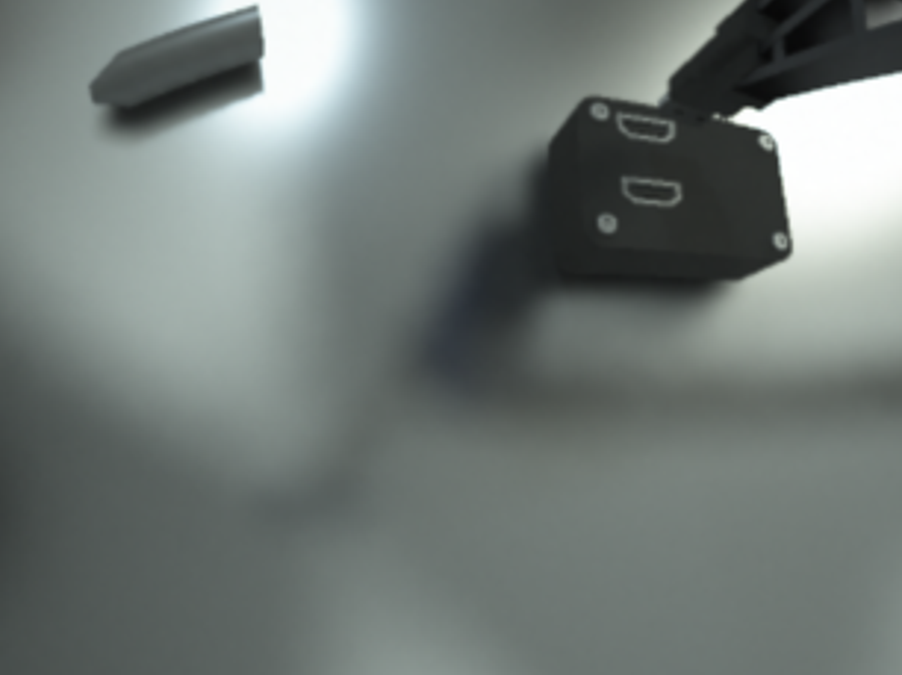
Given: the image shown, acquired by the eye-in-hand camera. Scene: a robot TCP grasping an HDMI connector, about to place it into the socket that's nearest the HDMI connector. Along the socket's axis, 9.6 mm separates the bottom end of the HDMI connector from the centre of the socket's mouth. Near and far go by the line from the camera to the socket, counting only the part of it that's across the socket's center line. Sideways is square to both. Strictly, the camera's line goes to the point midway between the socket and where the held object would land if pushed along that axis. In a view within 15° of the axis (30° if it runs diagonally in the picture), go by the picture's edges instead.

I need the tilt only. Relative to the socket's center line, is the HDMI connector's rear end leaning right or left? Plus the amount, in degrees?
0.0 degrees
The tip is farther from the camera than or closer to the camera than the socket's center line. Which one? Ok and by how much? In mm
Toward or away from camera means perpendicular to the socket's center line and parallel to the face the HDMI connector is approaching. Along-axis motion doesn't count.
farther, 2.8 mm
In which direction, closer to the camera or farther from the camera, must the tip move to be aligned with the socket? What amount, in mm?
closer, 2.8 mm
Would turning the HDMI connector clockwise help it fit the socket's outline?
No.
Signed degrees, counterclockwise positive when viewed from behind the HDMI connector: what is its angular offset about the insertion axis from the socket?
-7.3
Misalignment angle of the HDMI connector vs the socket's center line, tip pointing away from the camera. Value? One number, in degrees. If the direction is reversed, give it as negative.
0.0
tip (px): [681, 115]
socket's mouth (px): [646, 128]
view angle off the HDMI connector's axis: 43.1 degrees
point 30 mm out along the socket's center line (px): [710, 70]
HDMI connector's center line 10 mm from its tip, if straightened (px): [702, 97]
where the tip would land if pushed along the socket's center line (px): [662, 132]
